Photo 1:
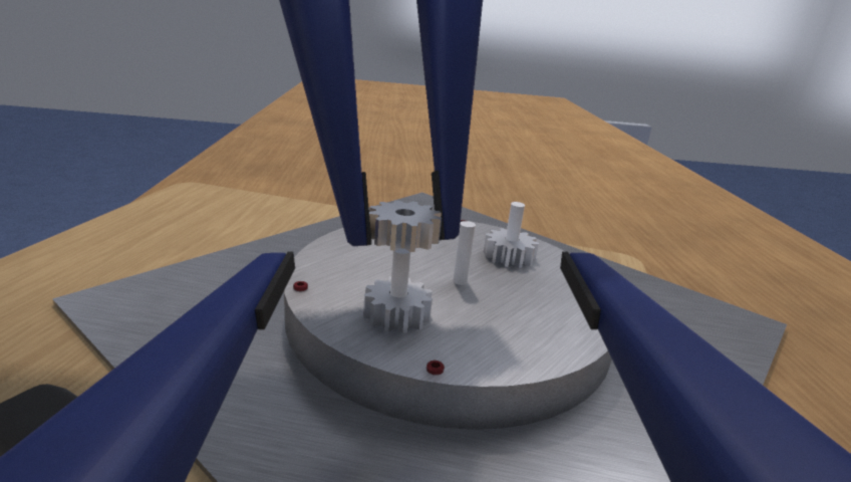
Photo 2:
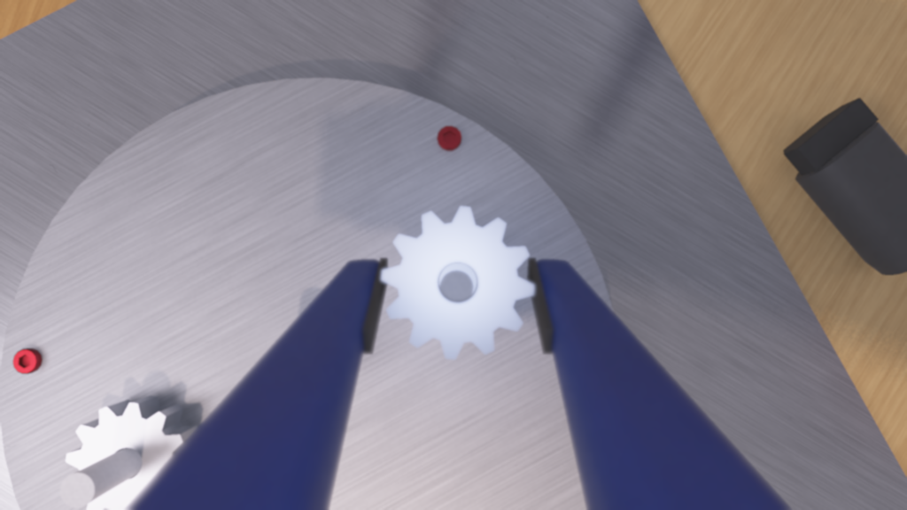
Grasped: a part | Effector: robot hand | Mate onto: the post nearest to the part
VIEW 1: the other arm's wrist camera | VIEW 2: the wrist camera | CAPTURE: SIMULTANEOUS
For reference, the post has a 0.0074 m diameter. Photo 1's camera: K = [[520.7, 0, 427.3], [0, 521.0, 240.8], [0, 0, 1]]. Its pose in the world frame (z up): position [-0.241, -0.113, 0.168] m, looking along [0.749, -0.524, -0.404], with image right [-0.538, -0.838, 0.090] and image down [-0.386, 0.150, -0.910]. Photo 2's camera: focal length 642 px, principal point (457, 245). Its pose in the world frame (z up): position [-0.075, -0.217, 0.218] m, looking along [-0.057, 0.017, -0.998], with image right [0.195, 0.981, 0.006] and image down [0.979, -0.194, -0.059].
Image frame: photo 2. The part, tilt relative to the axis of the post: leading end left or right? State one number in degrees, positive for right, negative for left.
0
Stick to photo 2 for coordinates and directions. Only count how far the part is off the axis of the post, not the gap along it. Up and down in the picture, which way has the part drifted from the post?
Up
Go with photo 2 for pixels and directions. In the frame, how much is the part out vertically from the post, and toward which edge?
1 mm, toward the top edge
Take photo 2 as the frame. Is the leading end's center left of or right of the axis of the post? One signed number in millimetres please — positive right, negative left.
0
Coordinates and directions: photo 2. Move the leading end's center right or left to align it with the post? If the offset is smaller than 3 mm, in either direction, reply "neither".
neither
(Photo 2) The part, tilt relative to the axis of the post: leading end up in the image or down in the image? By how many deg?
Up, 1°
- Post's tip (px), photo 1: (402, 249)
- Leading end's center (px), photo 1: (403, 237)
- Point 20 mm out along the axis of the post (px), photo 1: (405, 204)
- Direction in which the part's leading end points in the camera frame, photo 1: [-0.09, 0.92, 0.39]
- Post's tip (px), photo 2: (456, 287)
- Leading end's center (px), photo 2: (457, 281)
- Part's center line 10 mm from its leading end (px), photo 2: (457, 282)
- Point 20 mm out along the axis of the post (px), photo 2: (456, 287)
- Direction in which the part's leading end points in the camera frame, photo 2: [0.00, 0.04, 1.00]
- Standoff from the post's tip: 6 mm
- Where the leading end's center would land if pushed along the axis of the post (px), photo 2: (457, 281)
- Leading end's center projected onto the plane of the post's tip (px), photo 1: (402, 251)
